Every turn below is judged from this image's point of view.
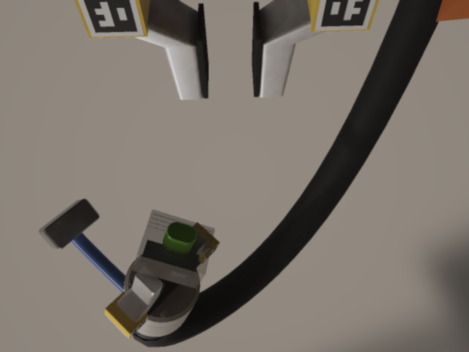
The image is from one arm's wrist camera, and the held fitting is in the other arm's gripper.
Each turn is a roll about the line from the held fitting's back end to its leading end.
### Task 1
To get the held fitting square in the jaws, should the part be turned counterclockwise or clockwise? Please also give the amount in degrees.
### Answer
Clockwise, 29°
